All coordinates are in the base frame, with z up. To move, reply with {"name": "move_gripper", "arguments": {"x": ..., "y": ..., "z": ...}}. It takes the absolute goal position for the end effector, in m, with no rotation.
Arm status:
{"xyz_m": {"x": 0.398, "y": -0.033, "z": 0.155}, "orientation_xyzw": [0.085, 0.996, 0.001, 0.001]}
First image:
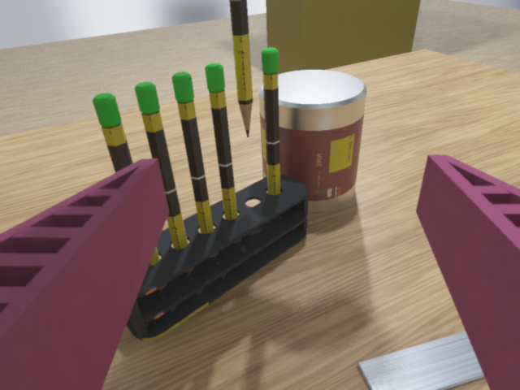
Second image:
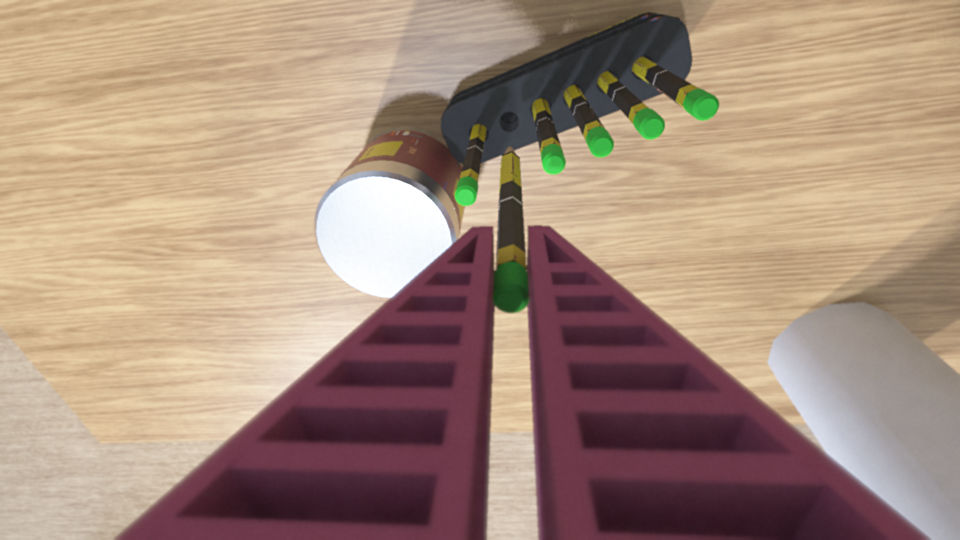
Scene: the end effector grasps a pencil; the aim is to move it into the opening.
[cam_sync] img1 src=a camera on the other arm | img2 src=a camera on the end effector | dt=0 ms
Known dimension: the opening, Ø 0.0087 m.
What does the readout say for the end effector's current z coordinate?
0.155 m
